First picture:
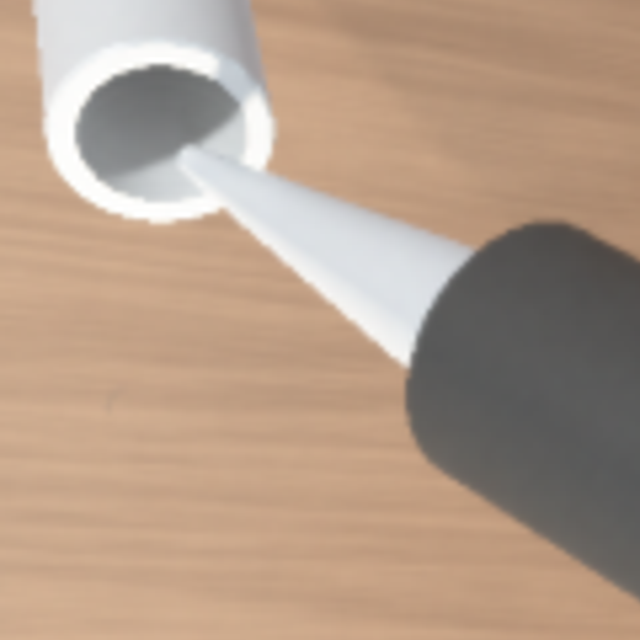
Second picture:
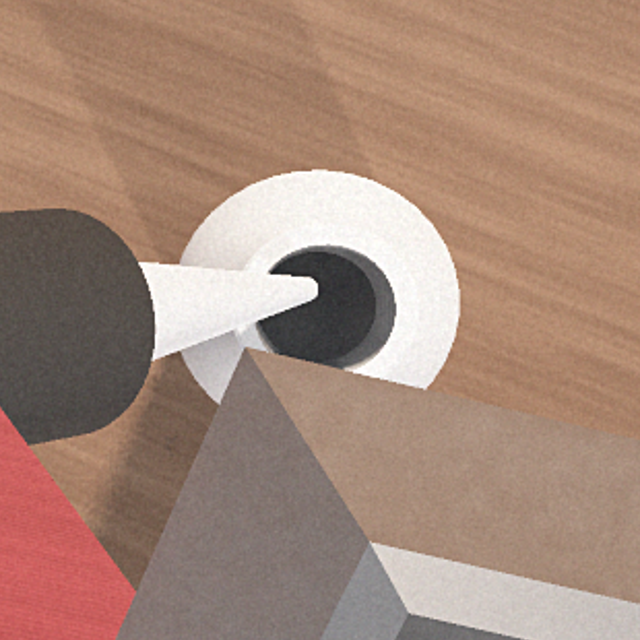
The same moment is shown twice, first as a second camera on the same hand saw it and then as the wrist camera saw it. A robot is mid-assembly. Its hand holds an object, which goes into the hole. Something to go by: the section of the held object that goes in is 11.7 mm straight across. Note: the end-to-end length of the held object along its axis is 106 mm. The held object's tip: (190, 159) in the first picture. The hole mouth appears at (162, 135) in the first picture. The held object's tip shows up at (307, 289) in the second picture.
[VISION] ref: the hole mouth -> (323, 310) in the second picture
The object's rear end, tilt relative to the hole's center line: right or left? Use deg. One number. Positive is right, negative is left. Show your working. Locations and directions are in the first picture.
Tip at (190, 159)
30 mm back along its center line: (430, 301)
If it were straight, that would be at (229, 411)
The difference has a component of 214.6 px right
At about 14.03 px/mm, that's 214.6 / 14.03 = 15.3 mm
Its rear end leans asin(15.3 / 30) = 31° that way, so its tip points left
Answer: 31
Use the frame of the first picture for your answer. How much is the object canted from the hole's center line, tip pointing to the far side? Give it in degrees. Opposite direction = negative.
10
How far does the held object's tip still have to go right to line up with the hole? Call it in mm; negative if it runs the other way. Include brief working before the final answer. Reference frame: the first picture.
Tip at (190, 159), hole at (162, 135)
Gap along the axis ≈ 0.8 mm
Pushed straight in, it lands at (189, 153)
Its miss has a component of 23.8 px right
Scale that way ≈ 12.86 px/mm
Offset = 23.8 / 12.86 = 1.9 mm
Answer: -1.9
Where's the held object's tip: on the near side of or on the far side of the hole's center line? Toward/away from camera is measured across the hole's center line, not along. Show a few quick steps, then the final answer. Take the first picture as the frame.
Tip at (190, 159), hole at (162, 135)
Gap along the axis ≈ 0.8 mm
Pushed straight in, it lands at (189, 153)
Its miss has a component of 19.7 px to the far side
Scale that way ≈ 10.32 px/mm
Offset = 19.7 / 10.32 = 1.9 mm
Answer: Far side
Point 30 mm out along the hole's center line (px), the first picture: (198, 387)
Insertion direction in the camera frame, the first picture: [-0.28, -0.73, 0.62]
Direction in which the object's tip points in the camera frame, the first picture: [-0.74, -0.45, 0.50]
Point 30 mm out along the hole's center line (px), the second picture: (332, 314)
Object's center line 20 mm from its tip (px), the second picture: (190, 305)
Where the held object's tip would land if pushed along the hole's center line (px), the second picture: (307, 289)
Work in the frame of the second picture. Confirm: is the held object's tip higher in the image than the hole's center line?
Yes
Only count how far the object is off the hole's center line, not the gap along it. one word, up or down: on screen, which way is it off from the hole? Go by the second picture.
up
